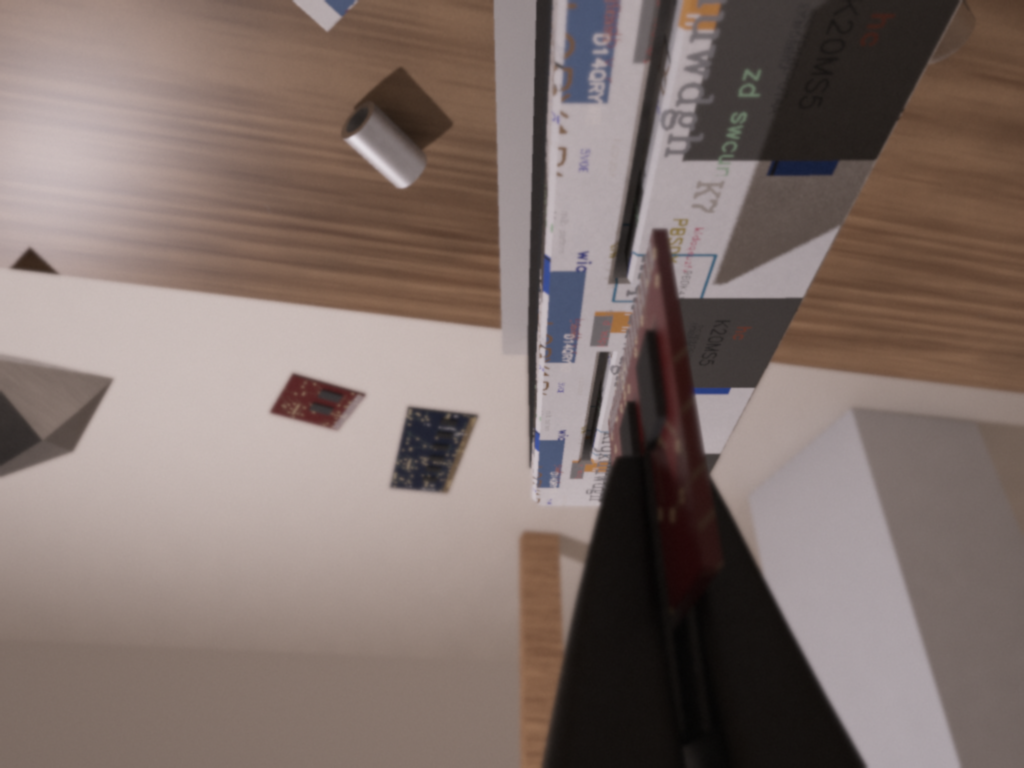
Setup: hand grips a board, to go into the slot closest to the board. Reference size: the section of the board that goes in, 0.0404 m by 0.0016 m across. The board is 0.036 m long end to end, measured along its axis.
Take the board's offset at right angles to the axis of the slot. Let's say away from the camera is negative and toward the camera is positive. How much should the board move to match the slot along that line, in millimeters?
+15 mm
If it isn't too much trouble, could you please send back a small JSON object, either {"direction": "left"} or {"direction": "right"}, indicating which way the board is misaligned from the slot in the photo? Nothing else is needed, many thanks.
{"direction": "left"}
